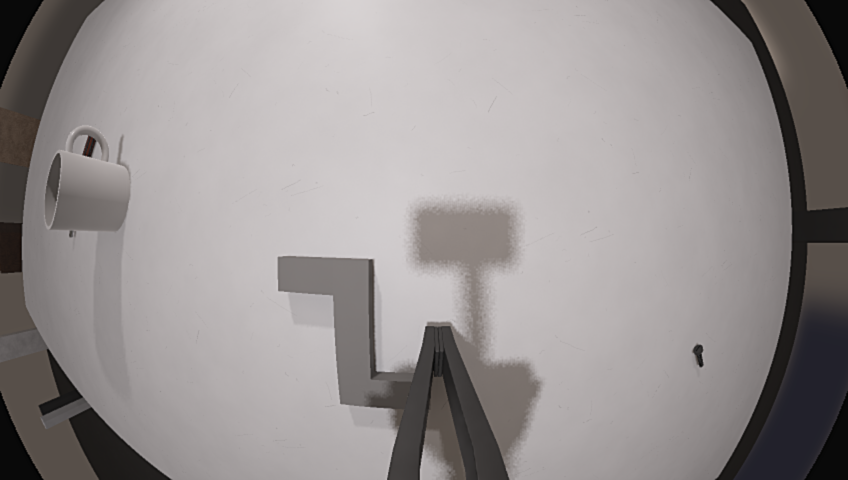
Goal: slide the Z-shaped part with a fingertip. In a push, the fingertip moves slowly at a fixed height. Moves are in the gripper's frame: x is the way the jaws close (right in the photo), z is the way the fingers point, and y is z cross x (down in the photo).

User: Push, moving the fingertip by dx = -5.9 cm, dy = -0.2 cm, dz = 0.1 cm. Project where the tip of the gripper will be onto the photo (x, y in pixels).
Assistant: [342, 333]

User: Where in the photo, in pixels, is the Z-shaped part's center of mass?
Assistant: [354, 336]

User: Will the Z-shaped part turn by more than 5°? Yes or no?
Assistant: No

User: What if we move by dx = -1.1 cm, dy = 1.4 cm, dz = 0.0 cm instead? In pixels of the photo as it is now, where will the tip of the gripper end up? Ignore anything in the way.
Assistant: [419, 355]

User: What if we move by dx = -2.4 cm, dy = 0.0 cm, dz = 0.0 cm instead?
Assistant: [398, 339]

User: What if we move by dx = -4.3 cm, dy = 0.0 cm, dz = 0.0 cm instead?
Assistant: [368, 337]

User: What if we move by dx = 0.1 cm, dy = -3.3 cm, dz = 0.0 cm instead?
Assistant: [440, 294]
